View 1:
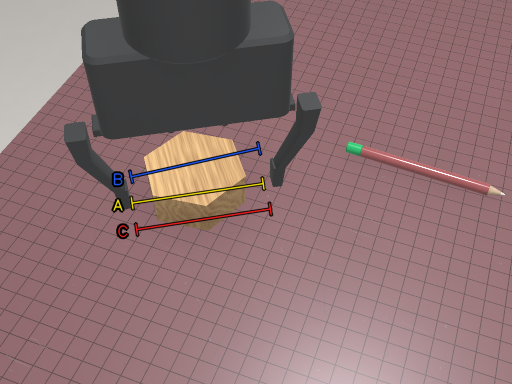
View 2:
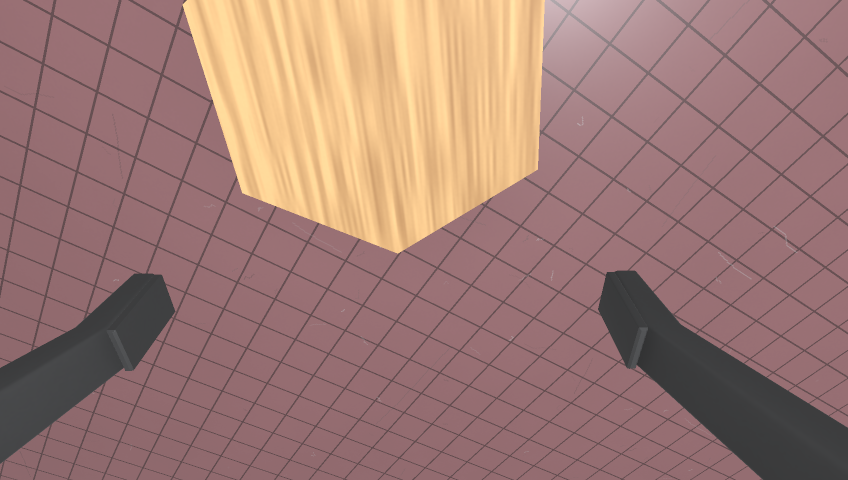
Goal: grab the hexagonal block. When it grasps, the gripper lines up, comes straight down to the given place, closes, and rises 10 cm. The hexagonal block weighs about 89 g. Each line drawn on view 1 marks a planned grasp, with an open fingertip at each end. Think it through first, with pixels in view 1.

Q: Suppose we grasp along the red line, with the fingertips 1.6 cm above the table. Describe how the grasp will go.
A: Open fingertips: (136, 229) and (270, 209)
Way in: clear.
The fingers overlap it by 1.5 cm from their tips.
They meet a corner or a slope.
That's too steep for friction to hold.
Answer: It slips out as the fingers close.
